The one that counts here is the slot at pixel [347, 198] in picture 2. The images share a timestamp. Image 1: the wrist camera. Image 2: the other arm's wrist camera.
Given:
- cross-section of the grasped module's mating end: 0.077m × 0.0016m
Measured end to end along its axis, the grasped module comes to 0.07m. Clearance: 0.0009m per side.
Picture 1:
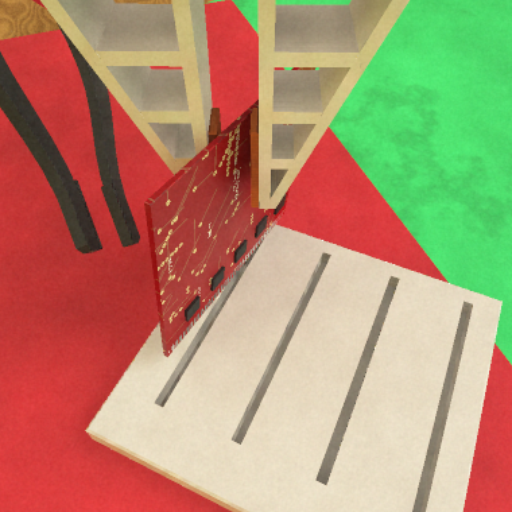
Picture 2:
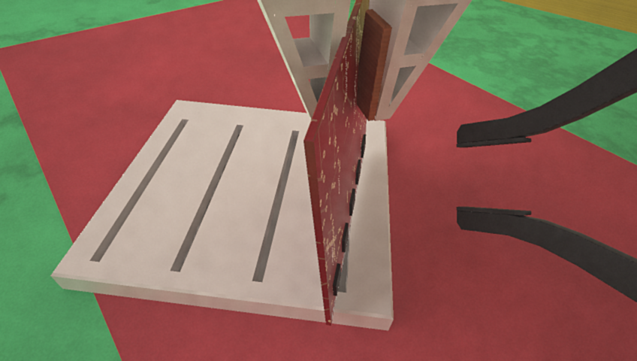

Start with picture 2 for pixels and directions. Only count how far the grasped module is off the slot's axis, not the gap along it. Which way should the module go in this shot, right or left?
It should go left.
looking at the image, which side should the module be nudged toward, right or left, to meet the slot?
left
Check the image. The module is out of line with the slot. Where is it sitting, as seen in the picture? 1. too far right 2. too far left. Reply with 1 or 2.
1
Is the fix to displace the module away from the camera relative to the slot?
Yes
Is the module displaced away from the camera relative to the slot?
No
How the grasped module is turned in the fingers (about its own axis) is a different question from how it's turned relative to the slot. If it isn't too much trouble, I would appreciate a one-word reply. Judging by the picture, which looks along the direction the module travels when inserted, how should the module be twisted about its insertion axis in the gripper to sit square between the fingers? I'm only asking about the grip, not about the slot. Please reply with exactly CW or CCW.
CCW
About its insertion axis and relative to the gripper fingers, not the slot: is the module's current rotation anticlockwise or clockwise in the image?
clockwise
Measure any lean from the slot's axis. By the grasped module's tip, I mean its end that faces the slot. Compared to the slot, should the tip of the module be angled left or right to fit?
Left.
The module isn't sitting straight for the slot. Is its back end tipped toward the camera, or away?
Toward
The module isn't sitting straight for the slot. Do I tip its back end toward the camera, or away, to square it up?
Away
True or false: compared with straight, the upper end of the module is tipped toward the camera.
True
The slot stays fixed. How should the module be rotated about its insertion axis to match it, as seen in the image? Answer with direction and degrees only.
counterclockwise 6 degrees
